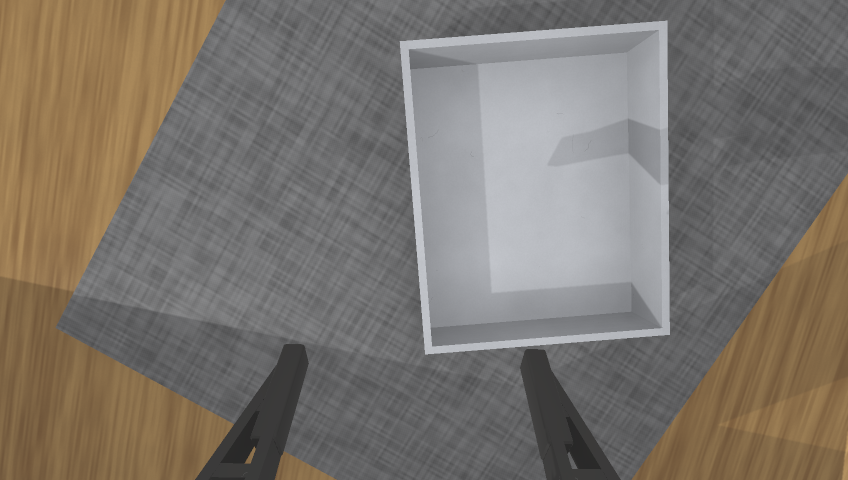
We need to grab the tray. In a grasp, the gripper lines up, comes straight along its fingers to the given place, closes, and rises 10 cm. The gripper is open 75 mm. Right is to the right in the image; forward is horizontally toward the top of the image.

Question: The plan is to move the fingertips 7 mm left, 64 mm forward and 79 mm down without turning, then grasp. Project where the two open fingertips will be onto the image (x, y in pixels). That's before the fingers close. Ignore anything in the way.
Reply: [333, 178] and [474, 182]

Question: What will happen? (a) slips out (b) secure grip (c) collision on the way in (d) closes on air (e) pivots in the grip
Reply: b

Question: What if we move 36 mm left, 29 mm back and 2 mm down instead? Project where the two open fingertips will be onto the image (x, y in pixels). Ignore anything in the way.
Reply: [211, 429] and [419, 433]

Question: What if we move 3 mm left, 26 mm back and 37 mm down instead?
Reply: [326, 376] and [493, 380]

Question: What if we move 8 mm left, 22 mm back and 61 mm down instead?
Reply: [326, 347] and [473, 350]

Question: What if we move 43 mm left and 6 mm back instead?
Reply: [183, 370] and [398, 374]
